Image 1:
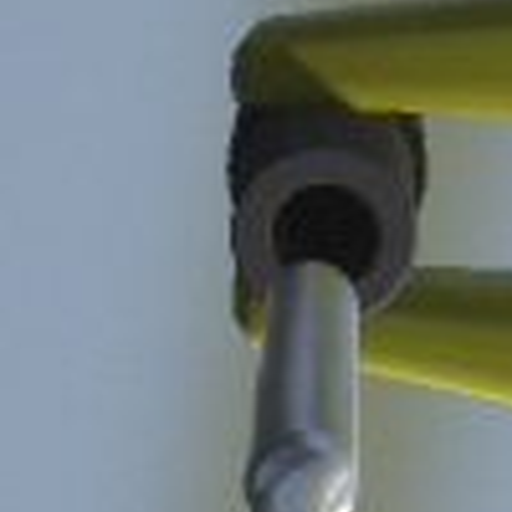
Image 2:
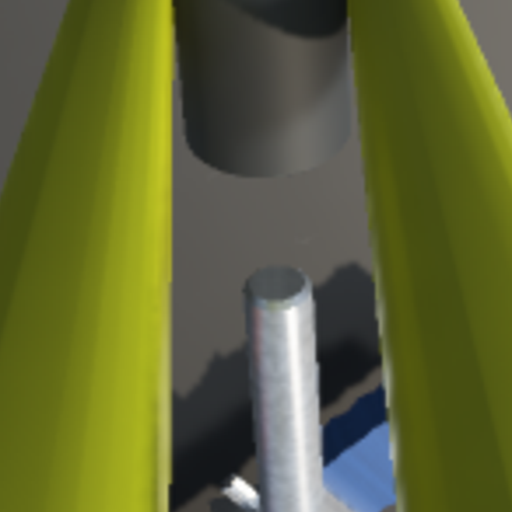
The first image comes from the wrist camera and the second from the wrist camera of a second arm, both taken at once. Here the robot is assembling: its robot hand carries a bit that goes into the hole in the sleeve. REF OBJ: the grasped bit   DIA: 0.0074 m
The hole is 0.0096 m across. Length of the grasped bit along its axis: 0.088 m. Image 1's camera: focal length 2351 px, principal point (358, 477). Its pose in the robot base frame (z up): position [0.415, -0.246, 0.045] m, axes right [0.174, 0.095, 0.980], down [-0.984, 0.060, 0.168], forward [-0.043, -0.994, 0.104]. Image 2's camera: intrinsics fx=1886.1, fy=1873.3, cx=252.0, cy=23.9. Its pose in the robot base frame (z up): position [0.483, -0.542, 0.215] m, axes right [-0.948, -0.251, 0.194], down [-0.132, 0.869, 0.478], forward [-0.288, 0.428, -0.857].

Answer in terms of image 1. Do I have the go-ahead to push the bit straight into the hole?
Yes. It's lined up and straight, so guide it straight in.
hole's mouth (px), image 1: (324, 237)
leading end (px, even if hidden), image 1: (311, 303)
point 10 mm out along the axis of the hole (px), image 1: (322, 269)
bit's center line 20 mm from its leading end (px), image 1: (306, 386)
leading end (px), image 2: (277, 283)
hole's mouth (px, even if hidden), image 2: (268, 131)
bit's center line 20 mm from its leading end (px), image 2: (286, 421)
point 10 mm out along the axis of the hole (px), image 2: (273, 210)
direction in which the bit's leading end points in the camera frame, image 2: [-0.06, -0.85, -0.53]
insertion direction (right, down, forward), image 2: [-0.06, -0.85, -0.53]
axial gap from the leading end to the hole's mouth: 20 mm
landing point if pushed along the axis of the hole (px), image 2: (266, 127)
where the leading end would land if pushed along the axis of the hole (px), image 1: (315, 235)
